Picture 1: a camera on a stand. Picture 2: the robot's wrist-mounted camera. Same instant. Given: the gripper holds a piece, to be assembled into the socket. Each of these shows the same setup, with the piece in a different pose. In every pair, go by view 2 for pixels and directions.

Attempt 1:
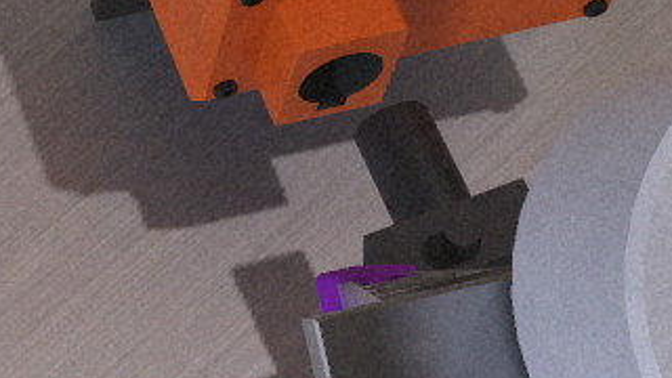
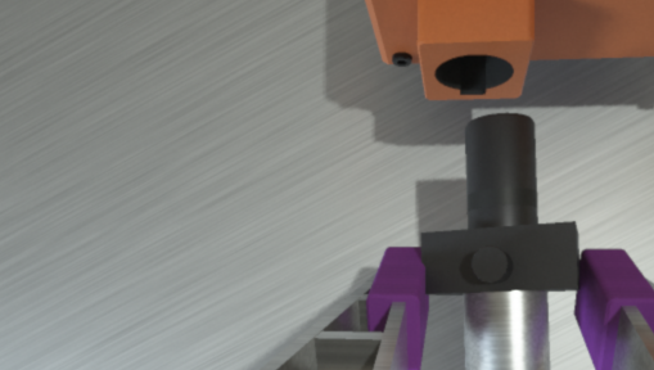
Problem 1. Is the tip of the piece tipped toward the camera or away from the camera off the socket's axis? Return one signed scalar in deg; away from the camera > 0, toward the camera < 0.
-3
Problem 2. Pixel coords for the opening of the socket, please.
(473, 73)
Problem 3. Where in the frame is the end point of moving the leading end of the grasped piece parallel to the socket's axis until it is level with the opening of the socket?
(499, 73)

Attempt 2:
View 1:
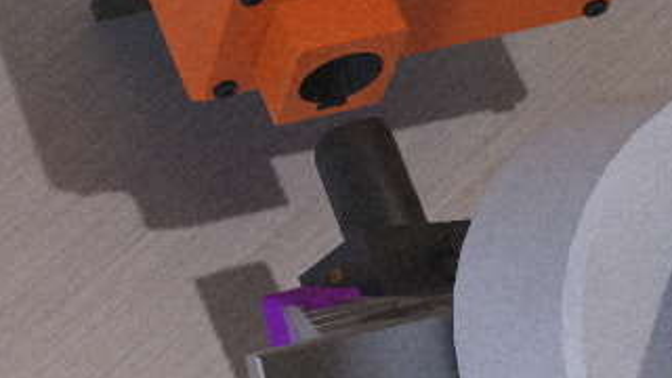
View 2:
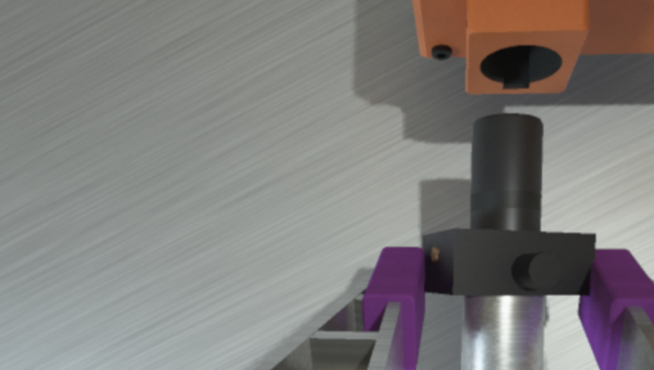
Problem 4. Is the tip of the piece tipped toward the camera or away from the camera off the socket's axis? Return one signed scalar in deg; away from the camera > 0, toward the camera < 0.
-6
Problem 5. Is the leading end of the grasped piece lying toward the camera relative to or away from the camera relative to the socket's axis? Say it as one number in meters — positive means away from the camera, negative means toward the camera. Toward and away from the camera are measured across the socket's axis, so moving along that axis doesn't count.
0.001
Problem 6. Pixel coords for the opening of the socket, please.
(520, 65)
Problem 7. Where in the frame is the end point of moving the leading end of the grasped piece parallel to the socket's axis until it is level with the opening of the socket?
(507, 69)

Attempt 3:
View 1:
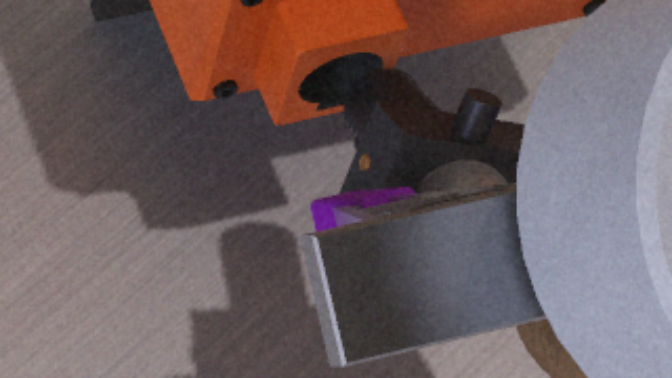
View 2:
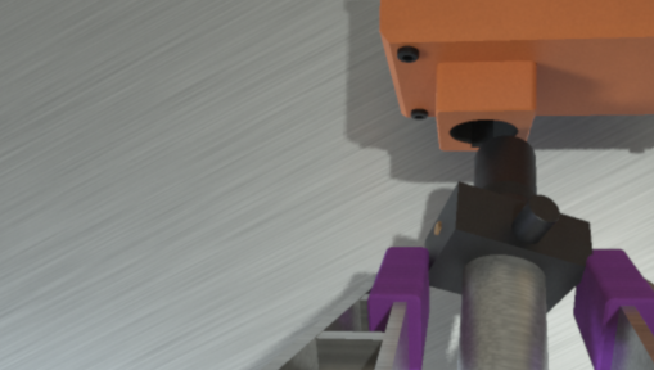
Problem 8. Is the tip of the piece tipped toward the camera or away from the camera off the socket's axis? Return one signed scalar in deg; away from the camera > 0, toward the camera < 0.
29
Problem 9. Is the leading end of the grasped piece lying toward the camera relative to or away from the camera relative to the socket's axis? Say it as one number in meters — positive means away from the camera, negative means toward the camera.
0.001
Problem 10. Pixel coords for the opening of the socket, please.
(483, 132)
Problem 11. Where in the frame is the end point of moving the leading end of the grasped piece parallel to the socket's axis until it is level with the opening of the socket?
(505, 133)

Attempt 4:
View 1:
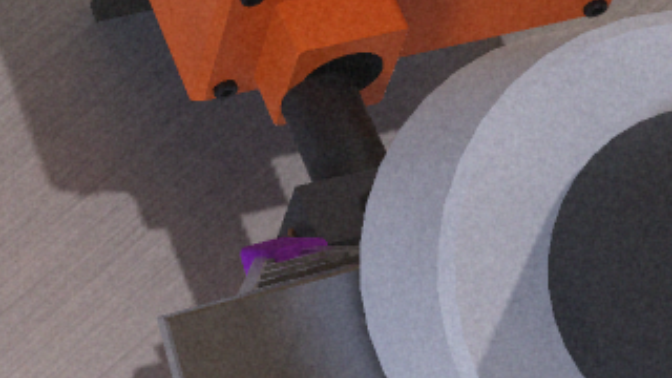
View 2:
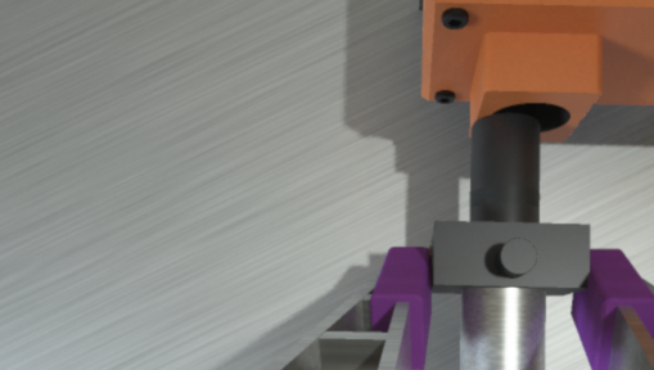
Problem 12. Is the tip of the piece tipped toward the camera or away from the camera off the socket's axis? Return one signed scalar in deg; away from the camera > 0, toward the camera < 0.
0
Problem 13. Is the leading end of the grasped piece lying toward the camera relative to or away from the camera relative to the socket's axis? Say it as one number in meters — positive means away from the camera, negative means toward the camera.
0.003
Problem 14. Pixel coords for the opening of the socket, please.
(528, 119)
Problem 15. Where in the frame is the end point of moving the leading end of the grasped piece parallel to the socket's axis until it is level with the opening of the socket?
(505, 125)

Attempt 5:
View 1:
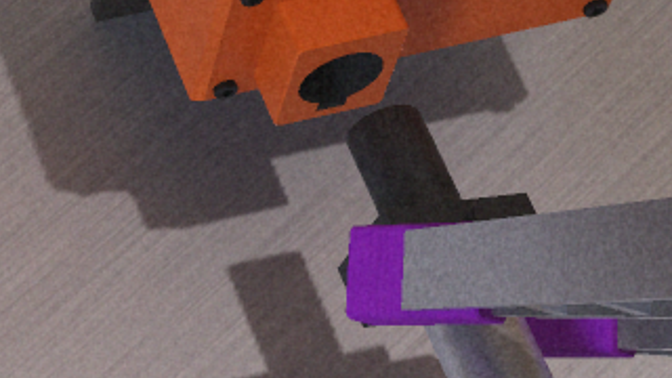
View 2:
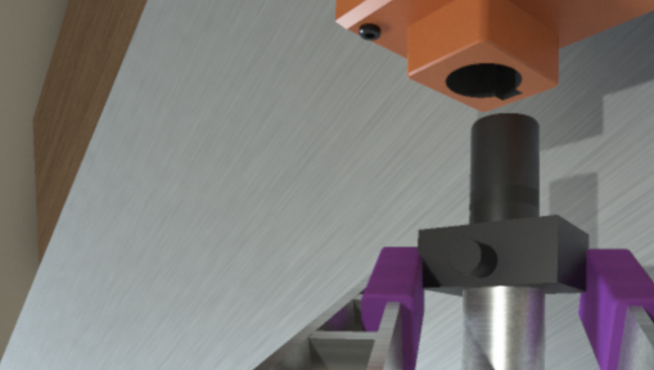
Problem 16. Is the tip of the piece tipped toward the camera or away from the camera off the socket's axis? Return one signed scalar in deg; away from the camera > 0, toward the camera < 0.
1
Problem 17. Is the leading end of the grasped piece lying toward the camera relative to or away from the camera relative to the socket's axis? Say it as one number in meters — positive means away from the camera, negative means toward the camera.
-0.001
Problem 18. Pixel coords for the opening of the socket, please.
(483, 81)
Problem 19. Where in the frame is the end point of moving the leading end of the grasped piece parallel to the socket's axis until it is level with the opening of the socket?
(505, 78)

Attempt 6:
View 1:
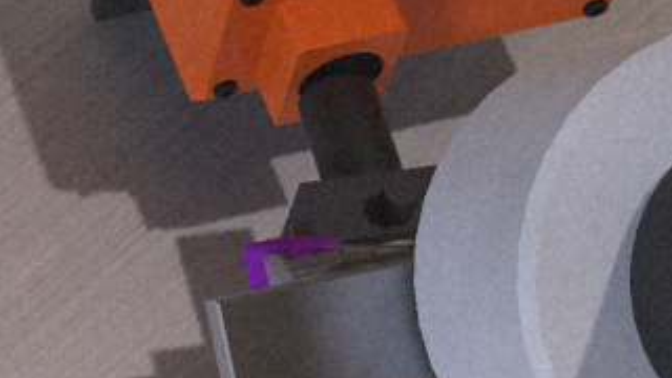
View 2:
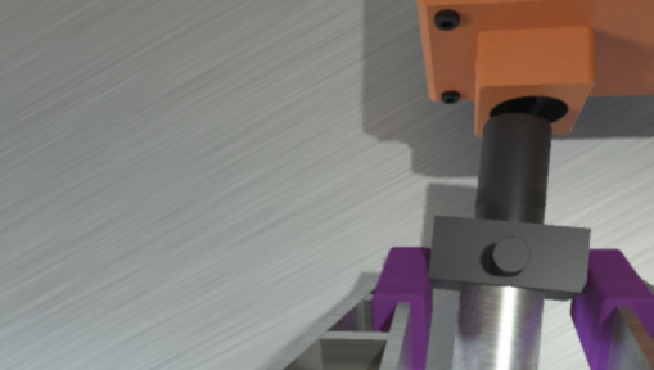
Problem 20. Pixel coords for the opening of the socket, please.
(528, 113)
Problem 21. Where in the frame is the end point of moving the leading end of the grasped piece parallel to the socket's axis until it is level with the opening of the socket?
(517, 113)
